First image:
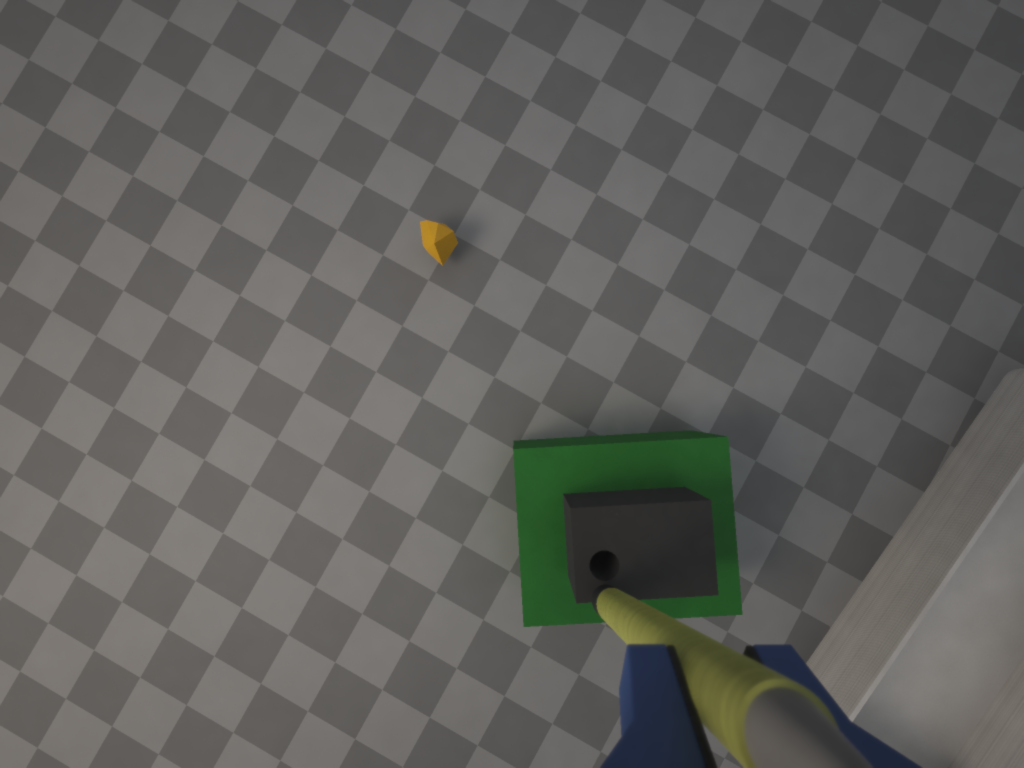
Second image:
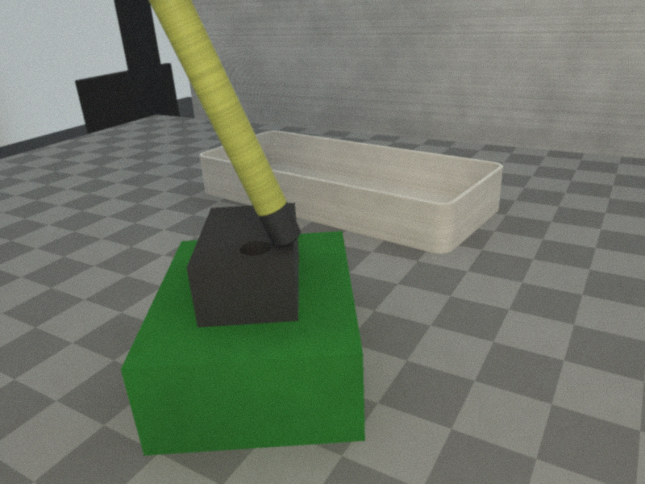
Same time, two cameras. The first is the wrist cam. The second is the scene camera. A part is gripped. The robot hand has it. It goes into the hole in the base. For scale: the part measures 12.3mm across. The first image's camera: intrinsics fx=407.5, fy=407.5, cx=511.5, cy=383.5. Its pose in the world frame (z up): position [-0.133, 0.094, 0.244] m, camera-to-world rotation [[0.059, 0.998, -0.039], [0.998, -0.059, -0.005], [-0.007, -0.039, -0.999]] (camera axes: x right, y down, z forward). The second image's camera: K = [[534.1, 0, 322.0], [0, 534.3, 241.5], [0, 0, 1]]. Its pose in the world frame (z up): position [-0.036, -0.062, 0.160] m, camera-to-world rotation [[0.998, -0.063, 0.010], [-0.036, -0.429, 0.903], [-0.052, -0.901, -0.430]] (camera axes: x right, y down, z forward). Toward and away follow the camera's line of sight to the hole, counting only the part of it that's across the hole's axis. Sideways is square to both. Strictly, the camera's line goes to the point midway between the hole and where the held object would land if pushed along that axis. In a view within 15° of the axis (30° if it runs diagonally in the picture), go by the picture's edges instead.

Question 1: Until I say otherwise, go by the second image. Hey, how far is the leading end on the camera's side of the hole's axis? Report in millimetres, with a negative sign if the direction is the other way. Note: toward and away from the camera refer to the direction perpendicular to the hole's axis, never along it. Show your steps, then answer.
The second image: leading end at (287, 239), hole at (255, 248)
The first image: leading end at (606, 600), hole at (604, 565)
Let g be the gap along the axis, d the offset away from the second image's camera, and s the offset to the right in the second image
s ≈ 12.7 mm
In the second image it looks 2.0 mm out along the axis: 0.9 g + 0.43 d - 0.01 s = 2.0
In the first image it looks -6.2 mm across the axis (right is positive): 0.94 d - 0.34 s = -6.2
Solving: g = 3.3 mm, d = -2.0 mm
Answer: +2.0
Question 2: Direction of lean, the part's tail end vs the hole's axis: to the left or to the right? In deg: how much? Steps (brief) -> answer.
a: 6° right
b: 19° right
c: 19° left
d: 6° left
Leading end at (287, 239)
50 mm back along its center line: (229, 121)
If it were straight, that would be at (276, 110)
The difference has a component of 47.3 px to the left
At about 2.87 px/mm, that's 47.3 / 2.87 = 16.5 mm
Its tail end leans asin(16.5 / 50) = 19° that way, so its leading end points to the right
Answer: c
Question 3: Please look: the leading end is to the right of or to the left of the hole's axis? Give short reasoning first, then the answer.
Leading end at (287, 239), hole at (255, 248)
Gap along the axis ≈ 3.4 mm
Pushed straight in, it lands at (288, 247)
Its miss has a component of 32.4 px to the right
Scale that way ≈ 2.55 px/mm
Offset = 32.4 / 2.55 = 12.7 mm
Answer: Right
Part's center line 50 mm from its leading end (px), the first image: (635, 622)
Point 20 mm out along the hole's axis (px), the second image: (250, 200)
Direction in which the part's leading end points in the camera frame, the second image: [0.38, 0.82, 0.42]
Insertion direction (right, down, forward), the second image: [0.05, 0.90, 0.43]
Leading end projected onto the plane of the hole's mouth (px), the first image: (604, 596)
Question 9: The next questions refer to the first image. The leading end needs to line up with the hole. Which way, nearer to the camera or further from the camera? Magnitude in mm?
Nearer, 11.5 mm
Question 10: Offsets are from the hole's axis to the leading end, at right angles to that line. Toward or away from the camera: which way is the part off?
Away from the camera
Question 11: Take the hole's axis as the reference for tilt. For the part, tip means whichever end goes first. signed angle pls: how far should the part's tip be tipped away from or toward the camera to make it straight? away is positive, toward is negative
-18°
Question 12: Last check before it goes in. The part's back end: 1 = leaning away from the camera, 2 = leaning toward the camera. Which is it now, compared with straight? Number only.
2
